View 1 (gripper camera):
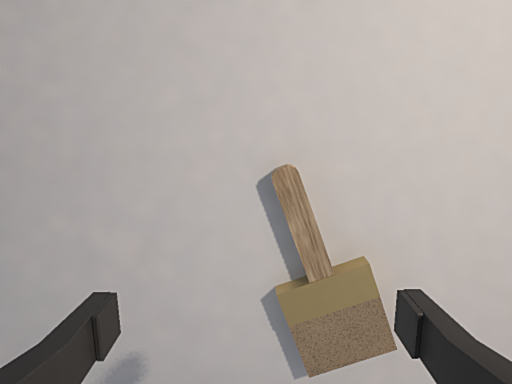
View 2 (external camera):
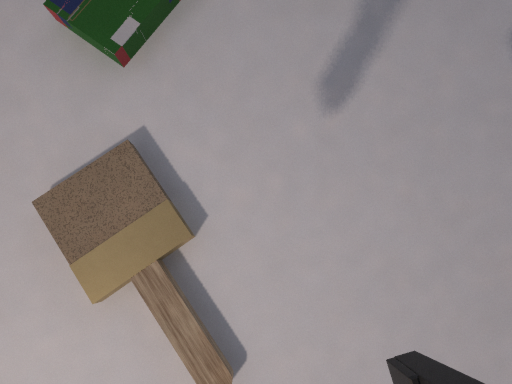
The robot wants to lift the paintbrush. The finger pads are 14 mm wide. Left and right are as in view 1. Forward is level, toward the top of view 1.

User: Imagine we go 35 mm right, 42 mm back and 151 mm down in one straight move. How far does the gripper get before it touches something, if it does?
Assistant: About 130 mm
